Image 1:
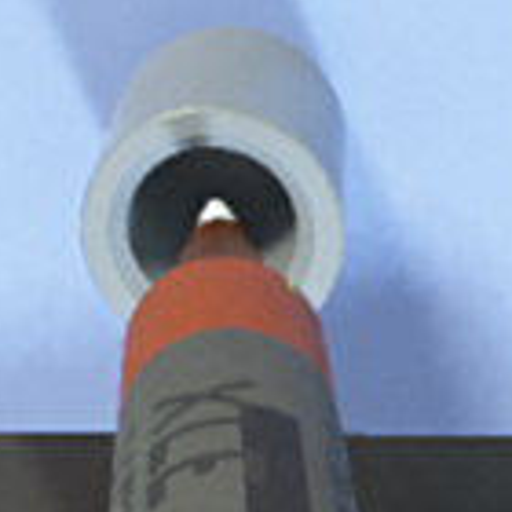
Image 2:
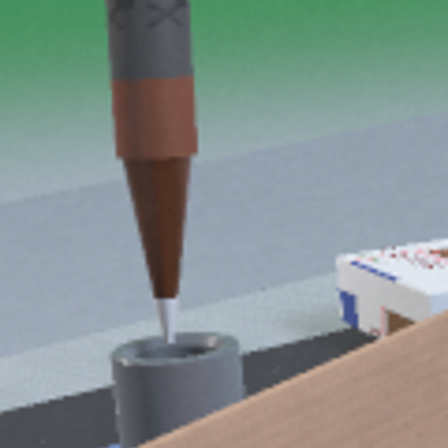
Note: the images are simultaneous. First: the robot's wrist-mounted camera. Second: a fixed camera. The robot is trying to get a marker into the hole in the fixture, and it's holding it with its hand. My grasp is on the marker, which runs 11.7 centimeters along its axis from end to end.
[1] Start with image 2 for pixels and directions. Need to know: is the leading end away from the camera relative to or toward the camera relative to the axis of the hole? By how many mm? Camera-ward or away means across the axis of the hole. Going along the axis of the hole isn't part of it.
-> 2.7 mm away

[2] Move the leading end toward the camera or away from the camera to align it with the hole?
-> Toward

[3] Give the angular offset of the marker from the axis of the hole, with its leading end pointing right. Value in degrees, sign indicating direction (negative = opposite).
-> -2

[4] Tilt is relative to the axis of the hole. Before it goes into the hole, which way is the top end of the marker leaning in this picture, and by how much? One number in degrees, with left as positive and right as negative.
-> -2°

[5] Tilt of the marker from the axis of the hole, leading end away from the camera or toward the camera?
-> Toward

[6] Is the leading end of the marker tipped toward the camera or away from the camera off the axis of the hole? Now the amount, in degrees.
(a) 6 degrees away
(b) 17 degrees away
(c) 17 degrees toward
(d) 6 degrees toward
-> d
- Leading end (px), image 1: (216, 209)
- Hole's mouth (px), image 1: (210, 234)
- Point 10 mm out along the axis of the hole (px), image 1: (202, 272)
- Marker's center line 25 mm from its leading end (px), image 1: (221, 294)
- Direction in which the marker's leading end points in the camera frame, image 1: [0.02, -0.16, 0.99]
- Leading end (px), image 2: (168, 343)
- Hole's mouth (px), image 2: (174, 347)
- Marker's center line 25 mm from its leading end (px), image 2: (161, 227)
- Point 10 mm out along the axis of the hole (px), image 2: (170, 301)
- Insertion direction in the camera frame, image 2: [0.08, 0.95, 0.29]
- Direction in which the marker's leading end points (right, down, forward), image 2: [0.05, 0.98, 0.19]
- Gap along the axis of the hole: 0.2 mm
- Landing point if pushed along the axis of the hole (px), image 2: (169, 344)
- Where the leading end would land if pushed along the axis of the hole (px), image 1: (216, 209)

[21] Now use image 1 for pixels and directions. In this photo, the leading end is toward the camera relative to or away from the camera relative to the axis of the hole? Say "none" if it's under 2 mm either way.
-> Toward
